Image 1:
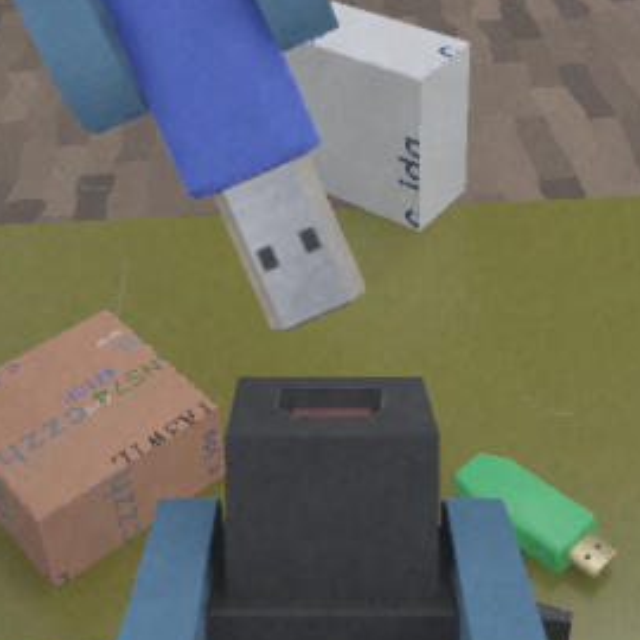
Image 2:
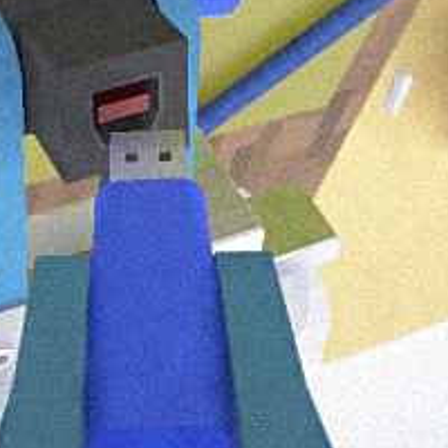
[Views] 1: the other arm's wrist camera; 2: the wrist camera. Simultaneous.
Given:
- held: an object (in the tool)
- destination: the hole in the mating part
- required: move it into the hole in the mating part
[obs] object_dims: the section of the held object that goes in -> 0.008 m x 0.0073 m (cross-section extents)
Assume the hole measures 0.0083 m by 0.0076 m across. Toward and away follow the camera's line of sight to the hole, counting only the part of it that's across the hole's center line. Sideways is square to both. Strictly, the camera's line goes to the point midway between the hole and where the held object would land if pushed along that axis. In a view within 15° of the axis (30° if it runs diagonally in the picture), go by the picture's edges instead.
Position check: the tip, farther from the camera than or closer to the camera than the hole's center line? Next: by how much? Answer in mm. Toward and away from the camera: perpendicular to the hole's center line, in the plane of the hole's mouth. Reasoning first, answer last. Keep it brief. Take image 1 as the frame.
Image 1: tip at (320,311), hole at (331,403)
Image 2: tip at (148,159), hole at (126,112)
Let g be the gap along the axis, d the offset away from image 1's camera, and s the offset to the right in image 1
s ≈ -0.9 mm
In image 1 it looks 7.2 mm out along the axis: 0.95 g + 0.3 d = 7.2
In image 2 it looks 5.5 mm out along the axis: 0.65 g - 0.66 d + 0.38 s = 5.5
Solving: g = 7.9 mm, d = -1.1 mm
Answer: 1.1 mm closer

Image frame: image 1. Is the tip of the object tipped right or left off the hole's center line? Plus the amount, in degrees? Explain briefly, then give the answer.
Tip at (320,311)
20 mm back along its center line: (218,80)
If it were straight, that would be at (319,57)
The difference has a component of 102.6 px left
At about 12.8 px/mm, that's 102.6 / 12.8 = 8.0 mm
Its back end leans asin(8.0 / 20) = 24° that way, so its tip points right
Answer: 24° right

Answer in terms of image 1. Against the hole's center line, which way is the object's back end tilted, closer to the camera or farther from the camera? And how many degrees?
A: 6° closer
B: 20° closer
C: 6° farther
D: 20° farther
C

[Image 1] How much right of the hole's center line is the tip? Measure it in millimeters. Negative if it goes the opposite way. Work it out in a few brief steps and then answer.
Tip at (320,311), hole at (331,403)
Gap along the axis ≈ 7.9 mm
Pushed straight in, it lands at (320,408)
Its miss has a component of 11.0 px left
Scale that way ≈ 12.44 px/mm
Offset = 11.0 / 12.44 = 0.9 mm
Answer: -0.9
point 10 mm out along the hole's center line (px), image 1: (331,282)
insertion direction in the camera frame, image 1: [0.00, 0.99, 0.11]
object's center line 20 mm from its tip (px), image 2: (153,271)
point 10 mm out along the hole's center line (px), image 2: (164,159)
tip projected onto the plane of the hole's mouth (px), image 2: (119,122)
